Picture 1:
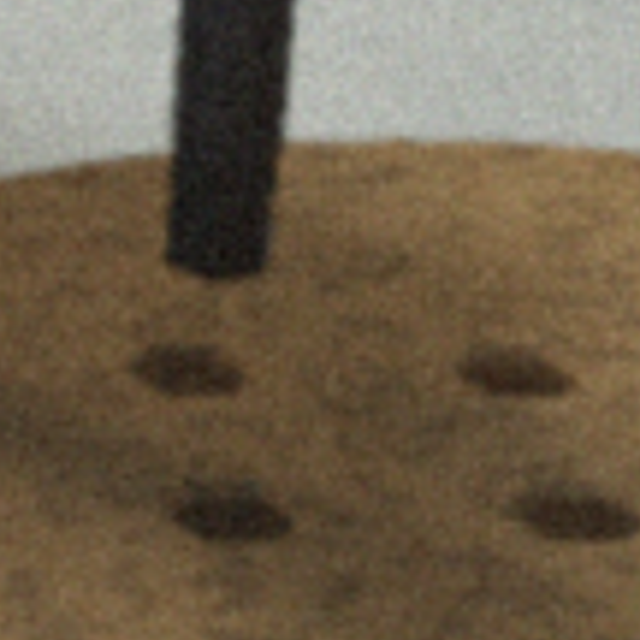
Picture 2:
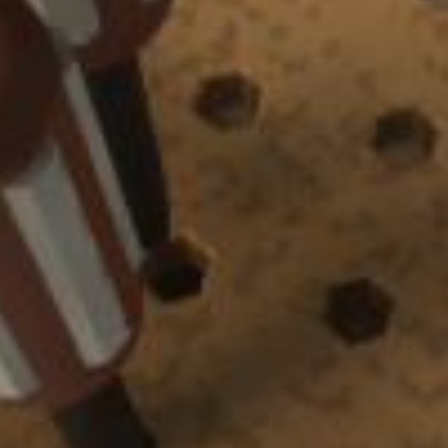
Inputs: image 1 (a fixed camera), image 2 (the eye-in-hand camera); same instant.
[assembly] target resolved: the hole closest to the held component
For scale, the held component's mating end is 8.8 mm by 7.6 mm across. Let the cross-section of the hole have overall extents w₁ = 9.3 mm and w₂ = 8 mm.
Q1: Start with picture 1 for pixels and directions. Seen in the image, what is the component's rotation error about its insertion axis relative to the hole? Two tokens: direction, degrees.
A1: anticlockwise 14
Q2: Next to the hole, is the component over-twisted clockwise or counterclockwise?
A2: counterclockwise
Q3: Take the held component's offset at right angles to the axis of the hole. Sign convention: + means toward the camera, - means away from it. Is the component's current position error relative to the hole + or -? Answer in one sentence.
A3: The error is -.
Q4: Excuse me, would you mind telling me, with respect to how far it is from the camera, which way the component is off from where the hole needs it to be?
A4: Too far from the camera
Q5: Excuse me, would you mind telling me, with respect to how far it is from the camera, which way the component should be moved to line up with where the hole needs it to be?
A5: Nearer the camera
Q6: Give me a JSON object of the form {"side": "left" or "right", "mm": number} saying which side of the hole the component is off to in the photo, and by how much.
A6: {"side": "right", "mm": 1.2}
